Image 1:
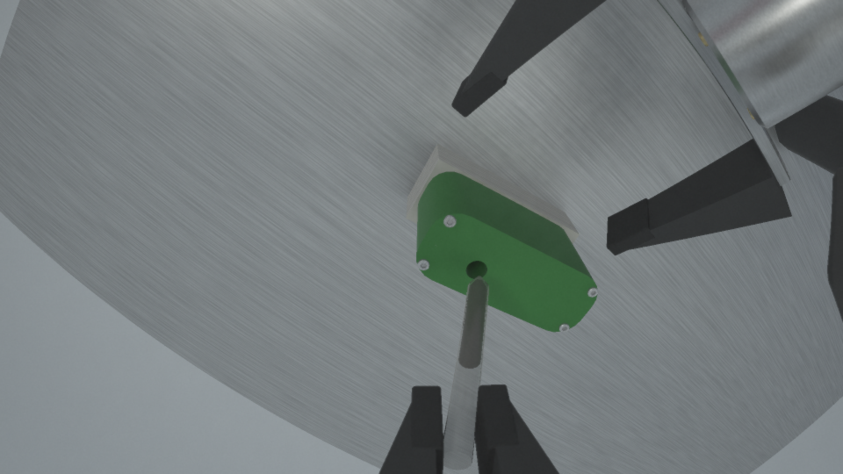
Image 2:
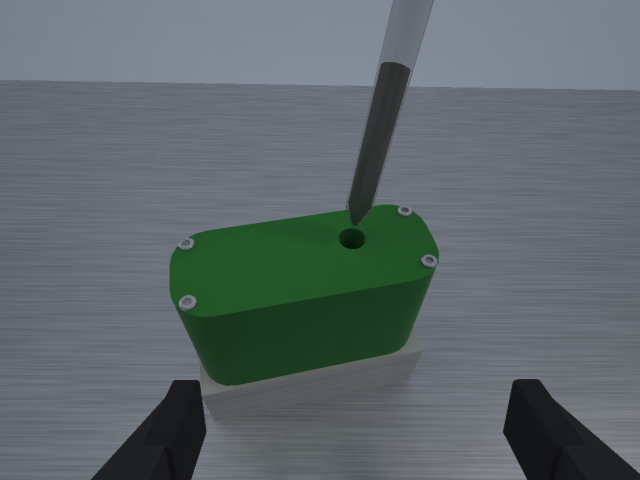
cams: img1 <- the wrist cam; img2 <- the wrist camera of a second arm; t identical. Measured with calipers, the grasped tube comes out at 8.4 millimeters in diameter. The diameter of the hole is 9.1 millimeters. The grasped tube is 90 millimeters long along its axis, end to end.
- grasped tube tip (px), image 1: (479, 278)
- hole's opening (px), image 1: (476, 270)
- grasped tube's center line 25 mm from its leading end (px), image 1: (475, 314)
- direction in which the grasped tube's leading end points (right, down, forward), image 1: [0.17, -0.45, 0.88]
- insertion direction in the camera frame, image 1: [0.00, -0.45, 0.89]
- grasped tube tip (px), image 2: (354, 225)
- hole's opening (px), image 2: (352, 238)
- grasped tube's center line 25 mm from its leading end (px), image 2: (371, 158)
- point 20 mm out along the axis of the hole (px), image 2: (357, 194)
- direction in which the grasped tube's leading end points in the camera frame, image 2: [-0.14, 0.72, 0.68]
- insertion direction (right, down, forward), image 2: [-0.02, 0.64, 0.76]
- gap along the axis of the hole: 7.4 mm
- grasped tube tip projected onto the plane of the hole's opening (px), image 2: (352, 240)
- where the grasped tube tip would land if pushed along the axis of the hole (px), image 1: (477, 268)

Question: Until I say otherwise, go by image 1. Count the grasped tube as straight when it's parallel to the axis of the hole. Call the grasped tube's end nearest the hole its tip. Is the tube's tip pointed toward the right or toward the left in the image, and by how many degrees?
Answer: Toward the right, 9°

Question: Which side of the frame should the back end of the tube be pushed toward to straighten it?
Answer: Right

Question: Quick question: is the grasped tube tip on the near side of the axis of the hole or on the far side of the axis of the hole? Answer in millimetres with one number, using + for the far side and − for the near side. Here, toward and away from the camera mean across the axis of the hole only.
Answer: -0.5

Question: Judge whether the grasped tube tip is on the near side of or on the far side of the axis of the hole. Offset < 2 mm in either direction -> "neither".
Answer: neither

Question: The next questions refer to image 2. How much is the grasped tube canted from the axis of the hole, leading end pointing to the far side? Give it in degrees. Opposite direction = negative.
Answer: -7

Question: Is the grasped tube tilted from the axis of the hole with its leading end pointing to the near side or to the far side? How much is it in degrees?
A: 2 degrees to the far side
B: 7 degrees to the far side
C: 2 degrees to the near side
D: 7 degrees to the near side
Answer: D
